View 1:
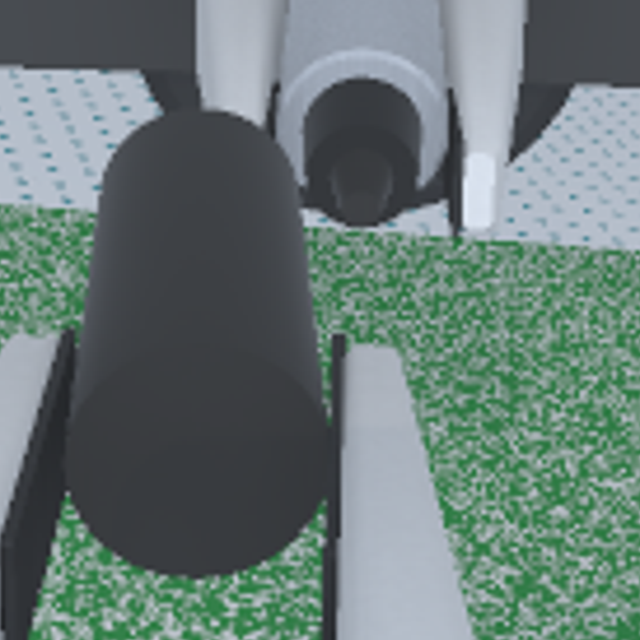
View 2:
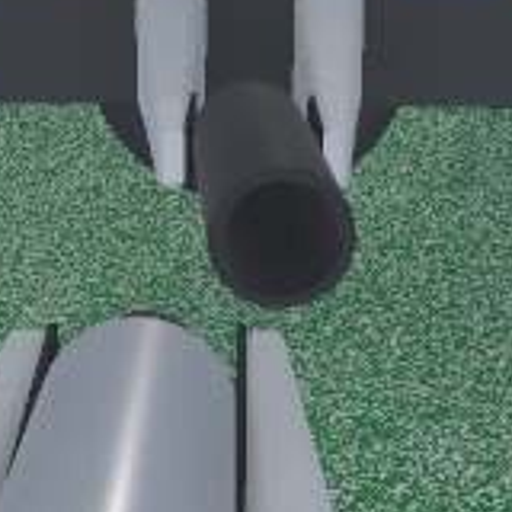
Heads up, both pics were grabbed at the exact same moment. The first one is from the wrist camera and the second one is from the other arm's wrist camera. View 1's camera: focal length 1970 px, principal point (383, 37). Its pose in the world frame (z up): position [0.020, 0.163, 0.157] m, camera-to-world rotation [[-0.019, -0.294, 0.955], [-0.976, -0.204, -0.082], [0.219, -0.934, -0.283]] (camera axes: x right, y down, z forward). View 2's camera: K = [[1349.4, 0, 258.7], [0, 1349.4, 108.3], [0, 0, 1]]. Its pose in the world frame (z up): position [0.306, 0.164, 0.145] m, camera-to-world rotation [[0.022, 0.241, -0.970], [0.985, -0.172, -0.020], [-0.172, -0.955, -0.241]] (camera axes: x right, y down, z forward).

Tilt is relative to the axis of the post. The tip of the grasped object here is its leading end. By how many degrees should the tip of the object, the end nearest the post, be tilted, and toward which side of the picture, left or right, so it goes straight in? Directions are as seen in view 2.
5° to the left

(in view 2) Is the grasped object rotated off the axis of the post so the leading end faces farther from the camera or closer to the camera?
Farther

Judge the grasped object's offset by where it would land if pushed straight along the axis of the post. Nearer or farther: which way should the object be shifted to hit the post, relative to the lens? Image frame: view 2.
Farther
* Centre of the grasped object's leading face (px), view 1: (199, 199)
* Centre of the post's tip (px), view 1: (361, 209)
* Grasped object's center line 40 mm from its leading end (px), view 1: (198, 444)
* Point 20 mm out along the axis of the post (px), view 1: (360, 319)
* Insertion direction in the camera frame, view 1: [-0.01, -0.35, 0.94]
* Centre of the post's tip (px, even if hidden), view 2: (151, 337)
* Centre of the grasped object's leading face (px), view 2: (282, 239)
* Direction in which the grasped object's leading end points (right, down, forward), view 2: [0.09, 0.24, -0.97]
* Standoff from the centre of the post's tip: 12.6 mm
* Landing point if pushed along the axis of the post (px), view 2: (286, 275)
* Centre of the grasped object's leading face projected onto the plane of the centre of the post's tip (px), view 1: (211, 138)
